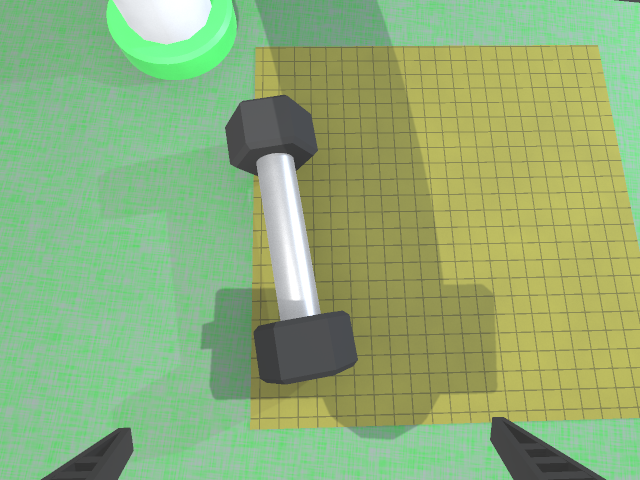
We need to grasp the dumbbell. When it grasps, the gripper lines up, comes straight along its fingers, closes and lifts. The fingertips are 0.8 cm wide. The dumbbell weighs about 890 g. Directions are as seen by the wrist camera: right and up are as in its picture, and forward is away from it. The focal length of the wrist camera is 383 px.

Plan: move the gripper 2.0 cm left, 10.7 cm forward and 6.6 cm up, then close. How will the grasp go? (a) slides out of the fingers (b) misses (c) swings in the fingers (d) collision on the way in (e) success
b
